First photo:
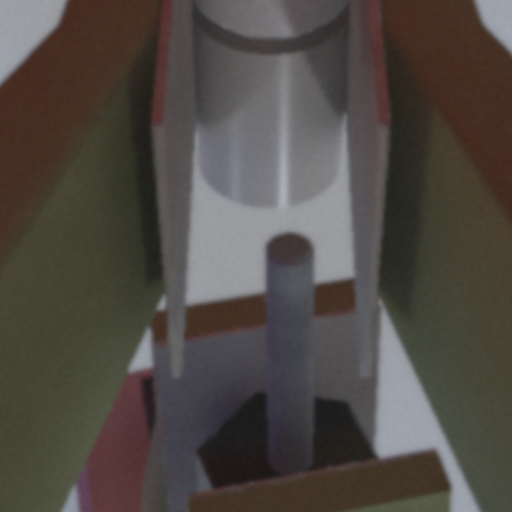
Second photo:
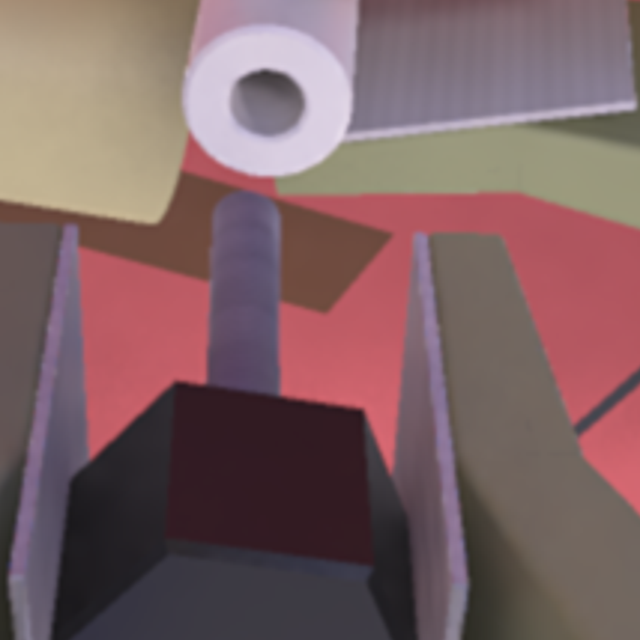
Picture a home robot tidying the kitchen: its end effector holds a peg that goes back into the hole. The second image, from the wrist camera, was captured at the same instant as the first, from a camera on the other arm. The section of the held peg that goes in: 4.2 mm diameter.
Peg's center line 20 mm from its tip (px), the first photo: [290, 402]
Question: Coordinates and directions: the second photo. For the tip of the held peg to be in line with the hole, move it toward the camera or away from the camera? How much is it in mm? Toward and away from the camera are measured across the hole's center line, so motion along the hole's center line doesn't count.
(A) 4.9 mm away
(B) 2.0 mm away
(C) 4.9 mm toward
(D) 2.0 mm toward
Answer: D
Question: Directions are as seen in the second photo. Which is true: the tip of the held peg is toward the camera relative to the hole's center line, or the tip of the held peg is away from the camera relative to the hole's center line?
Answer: Away
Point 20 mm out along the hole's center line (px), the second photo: [244, 271]
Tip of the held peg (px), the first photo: [289, 245]
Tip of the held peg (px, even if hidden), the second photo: [246, 215]
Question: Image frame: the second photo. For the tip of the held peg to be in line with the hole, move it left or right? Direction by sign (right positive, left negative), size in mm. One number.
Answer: +0.3
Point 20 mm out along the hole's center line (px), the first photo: [268, 324]
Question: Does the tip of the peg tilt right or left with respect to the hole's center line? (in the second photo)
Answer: Left
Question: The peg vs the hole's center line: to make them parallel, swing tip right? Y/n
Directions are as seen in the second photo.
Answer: Yes
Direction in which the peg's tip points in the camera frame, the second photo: [0.00, -0.65, 0.76]
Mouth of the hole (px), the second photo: [266, 105]
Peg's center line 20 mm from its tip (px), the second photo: [242, 411]
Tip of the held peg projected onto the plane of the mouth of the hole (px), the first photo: [291, 152]
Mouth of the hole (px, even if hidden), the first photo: [269, 160]
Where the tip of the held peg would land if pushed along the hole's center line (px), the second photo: [257, 130]
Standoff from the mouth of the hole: 10.9 mm
